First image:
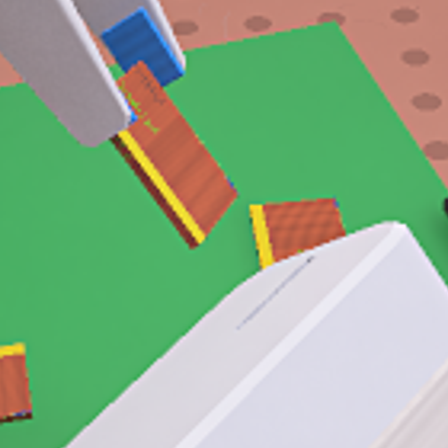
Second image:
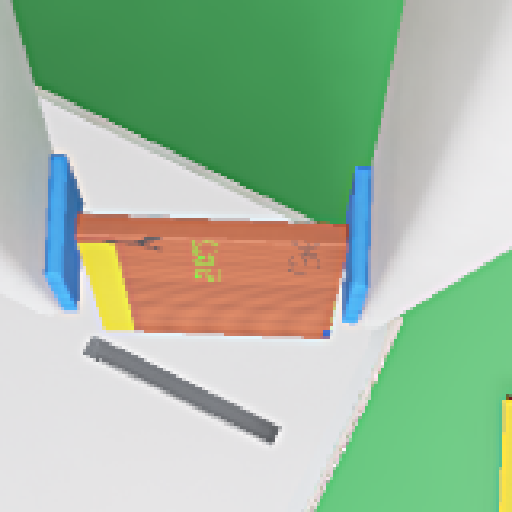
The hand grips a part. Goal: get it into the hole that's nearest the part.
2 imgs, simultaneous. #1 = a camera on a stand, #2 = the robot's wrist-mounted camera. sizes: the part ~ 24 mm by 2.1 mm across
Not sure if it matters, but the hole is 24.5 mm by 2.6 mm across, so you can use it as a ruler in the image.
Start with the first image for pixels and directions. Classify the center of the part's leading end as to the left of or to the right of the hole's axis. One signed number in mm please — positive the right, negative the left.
-1.3
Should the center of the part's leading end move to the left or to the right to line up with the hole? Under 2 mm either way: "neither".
neither
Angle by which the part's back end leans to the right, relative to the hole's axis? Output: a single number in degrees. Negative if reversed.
-1
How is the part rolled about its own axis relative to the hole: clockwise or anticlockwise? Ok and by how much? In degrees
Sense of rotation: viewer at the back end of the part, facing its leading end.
Anticlockwise, 24 degrees
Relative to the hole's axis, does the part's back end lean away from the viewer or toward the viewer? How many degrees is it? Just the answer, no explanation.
Toward, 1 degree
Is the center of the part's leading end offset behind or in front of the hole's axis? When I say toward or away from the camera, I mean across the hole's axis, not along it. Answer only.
Behind
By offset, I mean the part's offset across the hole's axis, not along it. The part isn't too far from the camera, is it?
Yes, it is.
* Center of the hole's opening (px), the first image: [275, 292]
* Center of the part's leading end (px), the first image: [216, 221]
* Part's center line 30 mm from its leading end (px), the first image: [121, 91]
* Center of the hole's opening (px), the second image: [181, 390]
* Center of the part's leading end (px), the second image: [217, 325]
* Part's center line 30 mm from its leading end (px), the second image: [212, 236]
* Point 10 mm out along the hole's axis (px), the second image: [180, 371]
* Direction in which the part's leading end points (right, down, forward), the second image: [0.00, 0.15, 0.99]
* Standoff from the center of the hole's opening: 16.7 mm
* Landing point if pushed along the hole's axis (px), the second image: [216, 361]
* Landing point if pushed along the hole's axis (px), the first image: [265, 292]
